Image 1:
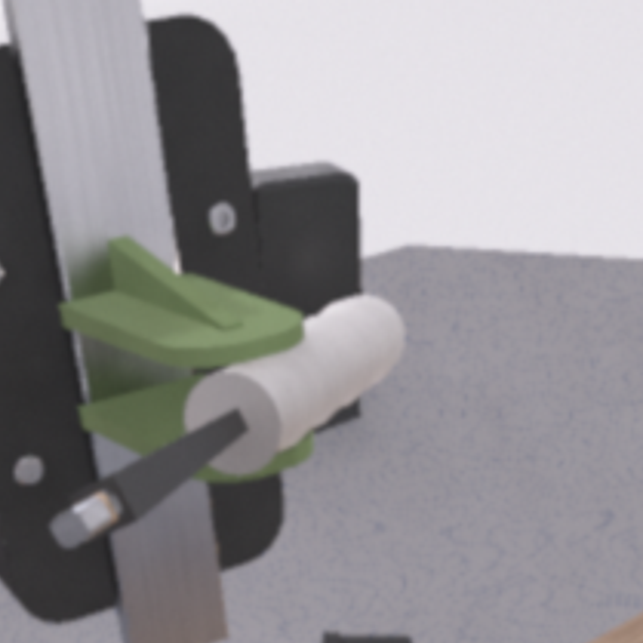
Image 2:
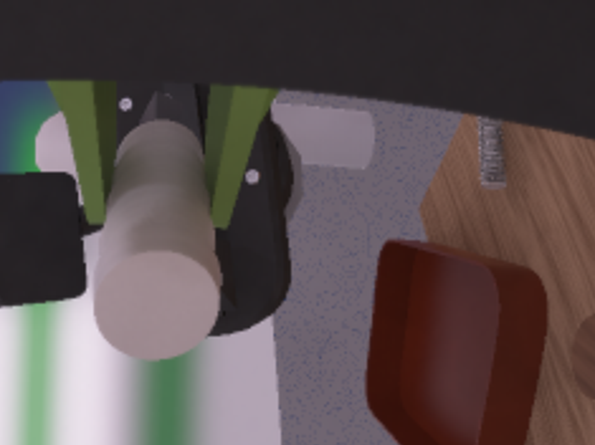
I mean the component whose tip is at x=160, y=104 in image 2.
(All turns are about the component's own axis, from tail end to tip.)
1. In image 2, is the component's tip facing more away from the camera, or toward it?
away
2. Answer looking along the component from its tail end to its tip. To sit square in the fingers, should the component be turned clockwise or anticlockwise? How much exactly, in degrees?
anticlockwise, 24.9 degrees
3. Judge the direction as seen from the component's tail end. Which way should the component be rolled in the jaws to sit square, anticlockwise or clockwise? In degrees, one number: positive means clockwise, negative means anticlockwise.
-24.9
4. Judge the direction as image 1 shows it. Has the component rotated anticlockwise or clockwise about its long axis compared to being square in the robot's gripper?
anticlockwise
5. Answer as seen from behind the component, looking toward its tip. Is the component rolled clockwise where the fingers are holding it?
yes
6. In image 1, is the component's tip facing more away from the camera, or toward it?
toward
